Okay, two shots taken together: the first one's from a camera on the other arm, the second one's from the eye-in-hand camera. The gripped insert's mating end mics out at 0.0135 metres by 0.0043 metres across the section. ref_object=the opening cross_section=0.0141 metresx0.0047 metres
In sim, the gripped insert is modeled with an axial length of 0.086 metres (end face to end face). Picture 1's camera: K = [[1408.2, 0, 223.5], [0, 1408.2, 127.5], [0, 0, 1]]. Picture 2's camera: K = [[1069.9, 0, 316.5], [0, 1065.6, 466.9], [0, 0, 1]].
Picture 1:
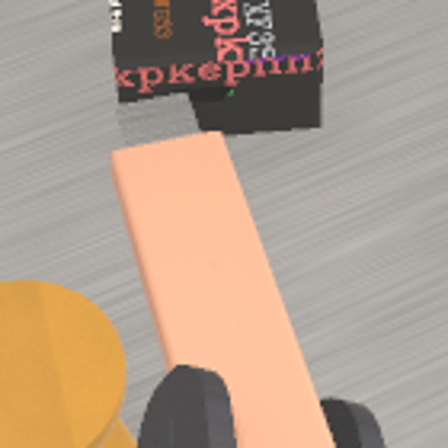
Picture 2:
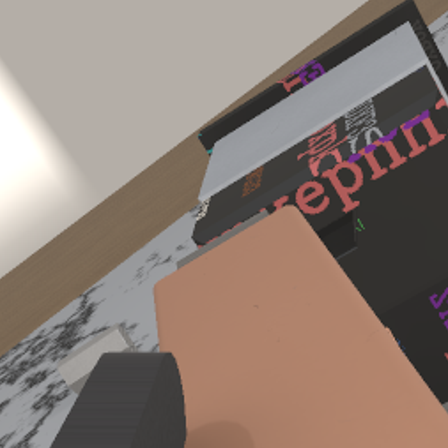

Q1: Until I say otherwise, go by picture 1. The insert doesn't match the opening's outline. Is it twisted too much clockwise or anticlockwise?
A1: clockwise

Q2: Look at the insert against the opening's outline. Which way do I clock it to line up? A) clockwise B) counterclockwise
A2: B

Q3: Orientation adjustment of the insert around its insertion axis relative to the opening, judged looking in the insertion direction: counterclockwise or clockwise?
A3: counterclockwise

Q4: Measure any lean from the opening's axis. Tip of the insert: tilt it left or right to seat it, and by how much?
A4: Right by 11°

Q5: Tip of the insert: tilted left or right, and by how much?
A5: Left by 11°

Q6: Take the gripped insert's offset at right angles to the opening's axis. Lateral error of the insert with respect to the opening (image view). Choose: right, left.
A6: Left

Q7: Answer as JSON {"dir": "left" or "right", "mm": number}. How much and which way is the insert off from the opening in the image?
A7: {"dir": "left", "mm": 8.6}

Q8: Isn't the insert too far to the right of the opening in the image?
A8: No

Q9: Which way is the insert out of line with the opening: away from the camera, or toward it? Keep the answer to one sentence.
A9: It is out of line toward the camera.

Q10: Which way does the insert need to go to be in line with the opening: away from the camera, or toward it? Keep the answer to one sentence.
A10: It needs to go away from the camera.

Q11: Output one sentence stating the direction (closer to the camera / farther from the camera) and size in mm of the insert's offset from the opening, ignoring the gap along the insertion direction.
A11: The insert is 9.0 mm closer to the camera.
